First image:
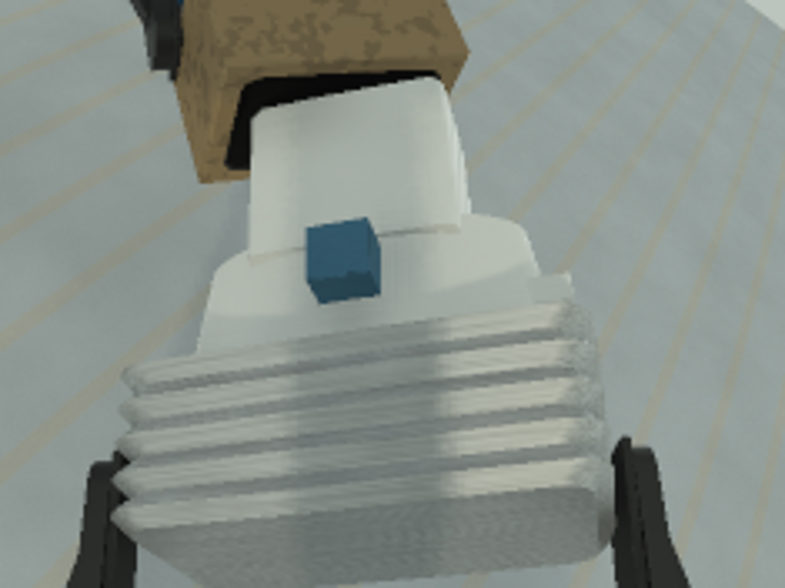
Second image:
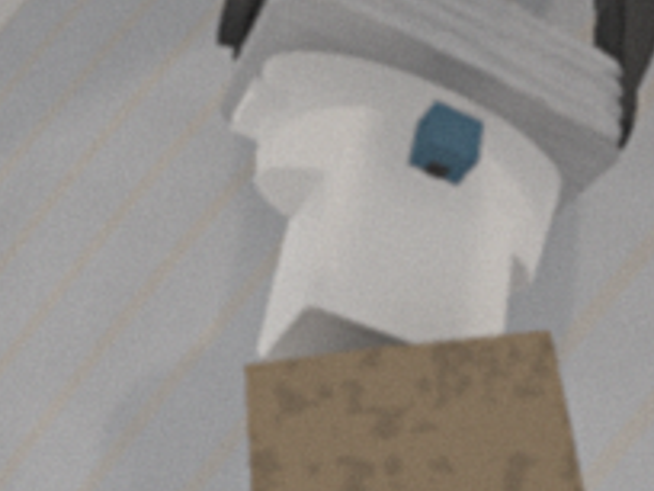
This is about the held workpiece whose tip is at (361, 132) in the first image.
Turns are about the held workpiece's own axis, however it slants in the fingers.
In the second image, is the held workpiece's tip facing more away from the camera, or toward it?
Toward
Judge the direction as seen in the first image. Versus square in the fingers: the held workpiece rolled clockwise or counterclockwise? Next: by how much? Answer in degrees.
13° counterclockwise
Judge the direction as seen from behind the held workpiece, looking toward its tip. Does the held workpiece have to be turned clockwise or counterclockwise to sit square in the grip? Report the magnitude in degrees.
13° clockwise
